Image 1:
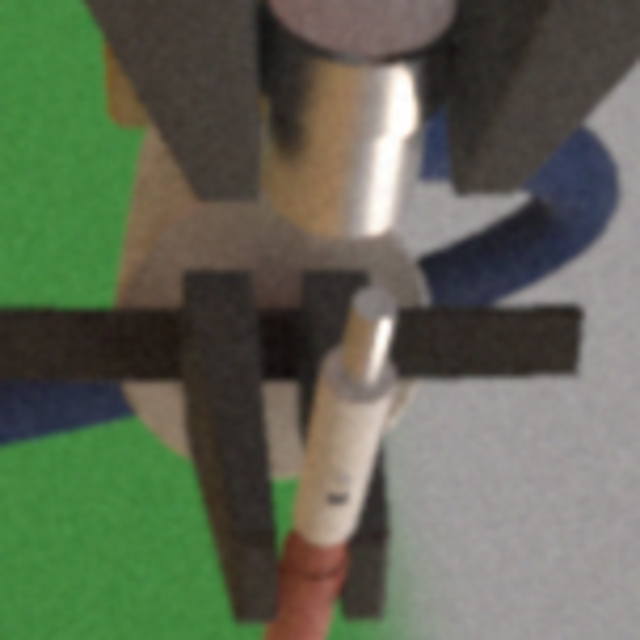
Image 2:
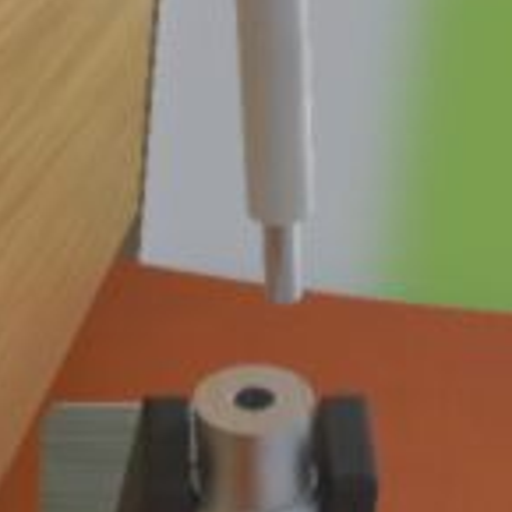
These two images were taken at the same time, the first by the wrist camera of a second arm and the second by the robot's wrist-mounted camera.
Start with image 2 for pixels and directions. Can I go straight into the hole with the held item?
Not yet. Swing the held item's tail end 2 degrees right, pivoting on its leading end. Shift the held item 0.0038 m left and 0.0067 m toward the camera. Then slide it straight in.
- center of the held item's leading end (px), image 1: (375, 304)
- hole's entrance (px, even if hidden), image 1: (339, 180)
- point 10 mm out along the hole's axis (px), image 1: (331, 245)
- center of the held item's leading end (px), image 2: (283, 295)
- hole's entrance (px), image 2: (253, 398)
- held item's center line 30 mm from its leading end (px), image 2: (274, 84)
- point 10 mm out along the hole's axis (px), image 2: (253, 336)
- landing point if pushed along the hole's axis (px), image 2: (283, 368)
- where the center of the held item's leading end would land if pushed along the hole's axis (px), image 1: (388, 228)
